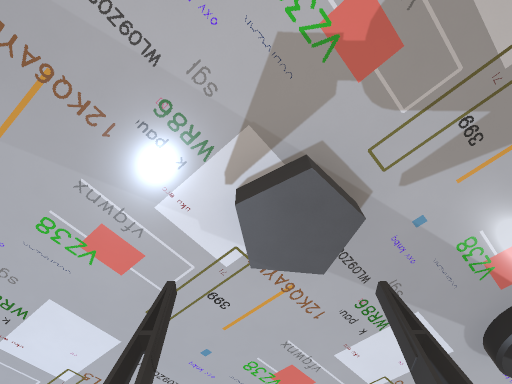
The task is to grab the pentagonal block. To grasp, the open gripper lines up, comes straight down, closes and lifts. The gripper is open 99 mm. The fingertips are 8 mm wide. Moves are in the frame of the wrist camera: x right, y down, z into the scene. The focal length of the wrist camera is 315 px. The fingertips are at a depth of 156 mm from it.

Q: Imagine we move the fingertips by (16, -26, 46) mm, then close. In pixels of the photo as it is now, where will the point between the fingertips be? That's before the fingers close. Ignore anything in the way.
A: (296, 225)

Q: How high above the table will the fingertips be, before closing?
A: 13 mm

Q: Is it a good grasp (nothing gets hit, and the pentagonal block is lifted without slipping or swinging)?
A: Yes.
